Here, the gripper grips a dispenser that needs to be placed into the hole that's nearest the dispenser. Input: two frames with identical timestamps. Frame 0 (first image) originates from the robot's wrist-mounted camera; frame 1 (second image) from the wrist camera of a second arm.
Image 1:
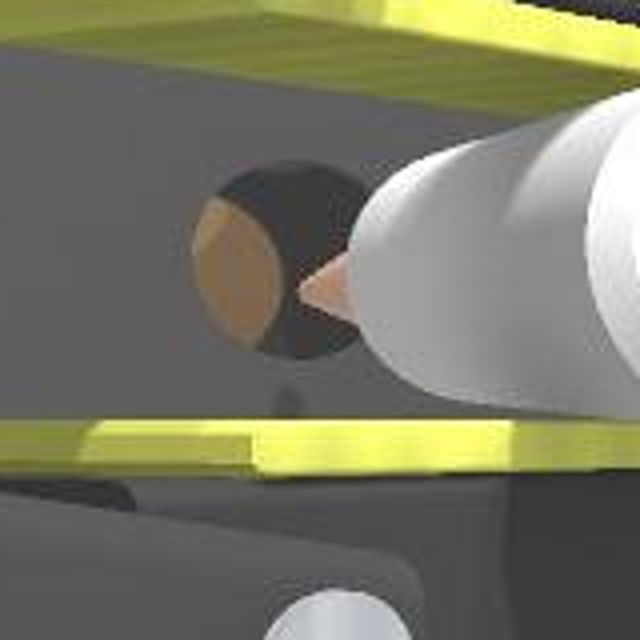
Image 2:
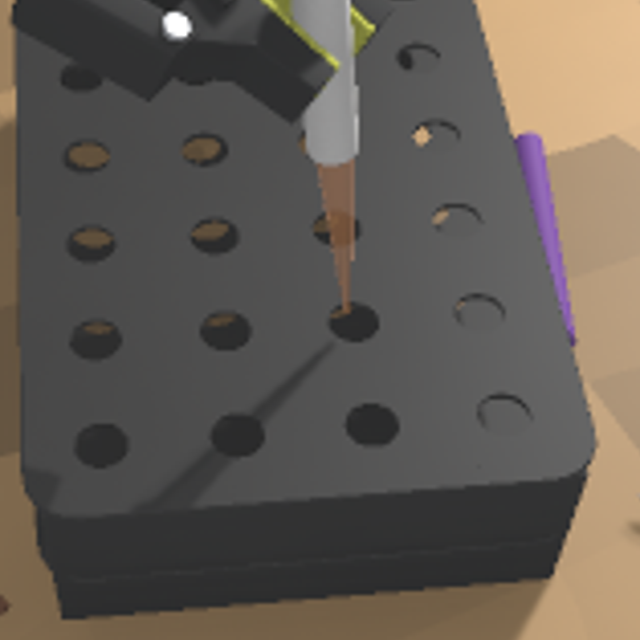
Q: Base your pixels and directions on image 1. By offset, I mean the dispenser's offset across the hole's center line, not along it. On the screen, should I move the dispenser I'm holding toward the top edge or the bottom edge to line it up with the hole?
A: top
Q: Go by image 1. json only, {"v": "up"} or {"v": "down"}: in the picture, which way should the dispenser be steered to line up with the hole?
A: {"v": "up"}
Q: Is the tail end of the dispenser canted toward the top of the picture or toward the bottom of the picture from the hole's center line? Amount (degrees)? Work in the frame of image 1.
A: Down, 2°
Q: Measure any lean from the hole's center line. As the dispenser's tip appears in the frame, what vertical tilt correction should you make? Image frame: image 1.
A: Tip tilted down
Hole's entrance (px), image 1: (301, 260)
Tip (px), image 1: (312, 291)
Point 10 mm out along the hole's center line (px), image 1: (351, 251)
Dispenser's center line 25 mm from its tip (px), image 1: (389, 284)
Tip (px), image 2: (347, 311)
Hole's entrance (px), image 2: (353, 322)
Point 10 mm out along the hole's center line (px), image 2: (356, 292)
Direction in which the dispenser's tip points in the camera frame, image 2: [0.09, 0.58, 0.81]
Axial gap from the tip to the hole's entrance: 5.0 mm
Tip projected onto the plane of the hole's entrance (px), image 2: (346, 326)
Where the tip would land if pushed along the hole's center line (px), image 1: (288, 295)
